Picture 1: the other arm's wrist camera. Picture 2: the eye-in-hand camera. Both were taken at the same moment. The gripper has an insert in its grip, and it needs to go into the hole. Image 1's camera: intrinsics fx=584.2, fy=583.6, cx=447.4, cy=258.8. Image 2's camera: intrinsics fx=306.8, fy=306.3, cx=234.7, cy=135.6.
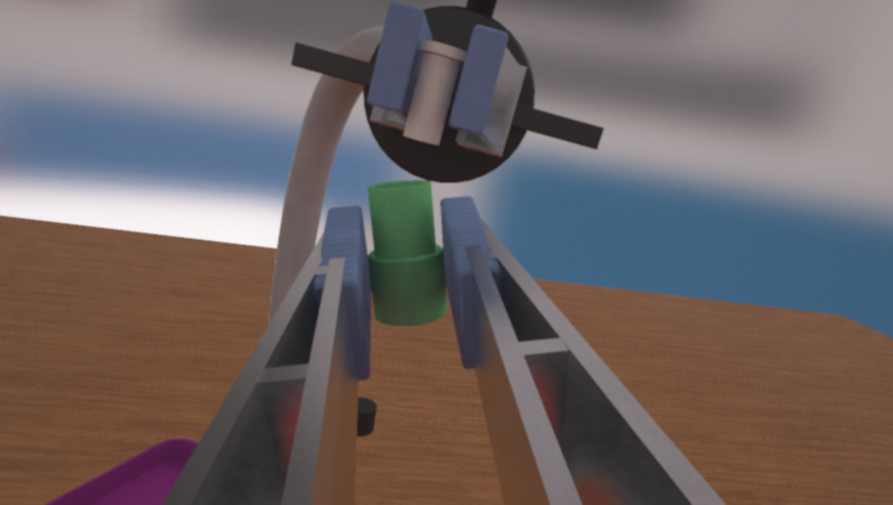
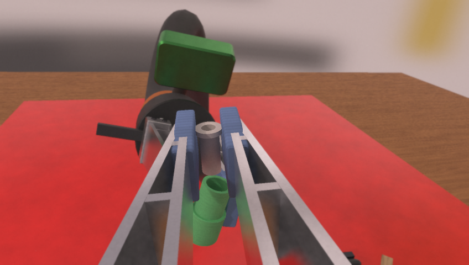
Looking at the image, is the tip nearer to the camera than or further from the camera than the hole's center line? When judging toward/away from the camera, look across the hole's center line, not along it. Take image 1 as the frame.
further
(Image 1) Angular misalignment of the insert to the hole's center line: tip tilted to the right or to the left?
left
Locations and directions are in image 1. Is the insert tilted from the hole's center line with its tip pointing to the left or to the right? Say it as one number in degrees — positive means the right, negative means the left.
-19
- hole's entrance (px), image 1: (399, 184)
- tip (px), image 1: (421, 140)
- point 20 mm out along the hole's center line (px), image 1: (390, 88)
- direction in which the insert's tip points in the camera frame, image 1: [-0.26, 0.94, 0.22]
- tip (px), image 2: (211, 170)
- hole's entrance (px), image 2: (217, 183)
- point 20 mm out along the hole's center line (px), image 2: (230, 145)
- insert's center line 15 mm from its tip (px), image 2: (209, 138)
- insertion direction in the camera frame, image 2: [-0.29, 0.87, 0.39]
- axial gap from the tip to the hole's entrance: 8.8 mm
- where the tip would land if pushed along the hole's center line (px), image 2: (206, 187)
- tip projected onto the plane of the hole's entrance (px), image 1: (424, 180)
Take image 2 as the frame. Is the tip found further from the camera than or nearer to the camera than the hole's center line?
nearer
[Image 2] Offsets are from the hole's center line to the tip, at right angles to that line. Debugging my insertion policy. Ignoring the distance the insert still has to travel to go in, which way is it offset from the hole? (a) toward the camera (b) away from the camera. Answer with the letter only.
a
